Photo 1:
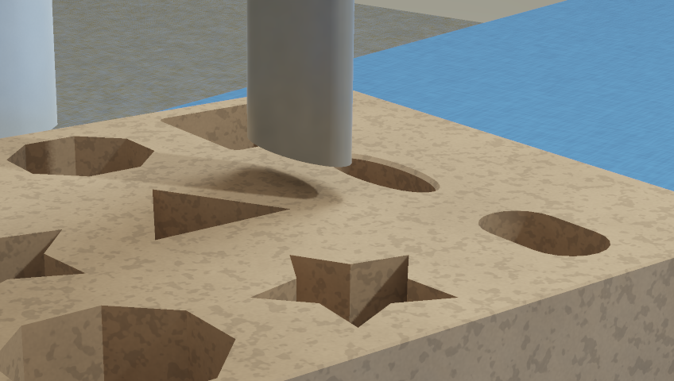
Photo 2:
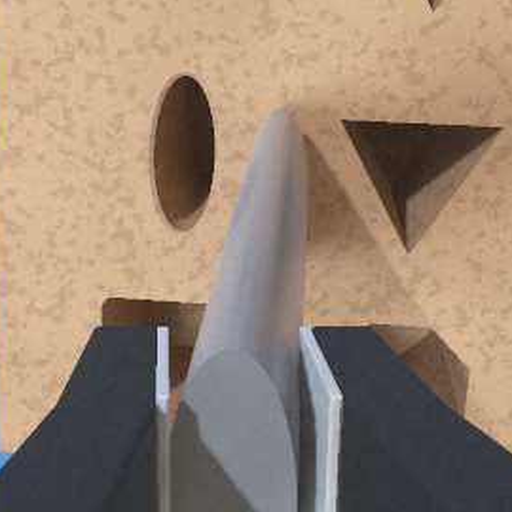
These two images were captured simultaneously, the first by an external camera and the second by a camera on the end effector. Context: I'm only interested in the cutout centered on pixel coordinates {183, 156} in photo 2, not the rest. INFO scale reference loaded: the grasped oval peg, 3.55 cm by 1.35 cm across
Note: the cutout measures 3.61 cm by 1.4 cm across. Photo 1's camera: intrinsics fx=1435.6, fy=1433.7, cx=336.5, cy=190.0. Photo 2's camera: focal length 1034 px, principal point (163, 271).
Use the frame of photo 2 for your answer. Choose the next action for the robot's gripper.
Move the grasped oval peg 21.5 mm left and 5.1 mm up in the image. Then guide it straight in.

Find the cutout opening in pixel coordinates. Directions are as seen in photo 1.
(381, 171)

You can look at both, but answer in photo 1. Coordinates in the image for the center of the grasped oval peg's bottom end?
(297, 148)

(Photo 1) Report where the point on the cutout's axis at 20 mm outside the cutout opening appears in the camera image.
(383, 91)

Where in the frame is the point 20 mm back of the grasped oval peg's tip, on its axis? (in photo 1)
(298, 64)

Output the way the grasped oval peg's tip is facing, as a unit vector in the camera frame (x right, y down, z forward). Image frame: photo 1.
[-0.01, 0.95, 0.31]

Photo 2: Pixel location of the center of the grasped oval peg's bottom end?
(277, 190)

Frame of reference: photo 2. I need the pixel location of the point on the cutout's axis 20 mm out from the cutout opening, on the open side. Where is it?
(172, 177)

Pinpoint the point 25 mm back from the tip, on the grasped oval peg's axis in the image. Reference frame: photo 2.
(272, 222)

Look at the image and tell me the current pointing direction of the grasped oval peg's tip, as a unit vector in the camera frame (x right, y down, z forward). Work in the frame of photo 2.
[0.14, -0.32, 0.94]

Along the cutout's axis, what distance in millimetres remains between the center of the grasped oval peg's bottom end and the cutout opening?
8.4 mm

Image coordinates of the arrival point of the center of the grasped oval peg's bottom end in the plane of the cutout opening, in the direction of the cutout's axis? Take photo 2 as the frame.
(278, 181)

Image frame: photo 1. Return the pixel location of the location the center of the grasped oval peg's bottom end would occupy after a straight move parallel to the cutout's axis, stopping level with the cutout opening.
(297, 182)

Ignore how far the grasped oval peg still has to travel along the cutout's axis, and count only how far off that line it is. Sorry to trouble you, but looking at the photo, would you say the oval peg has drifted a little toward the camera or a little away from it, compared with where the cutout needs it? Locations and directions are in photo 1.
toward

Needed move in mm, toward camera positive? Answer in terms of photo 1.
-9.8 mm
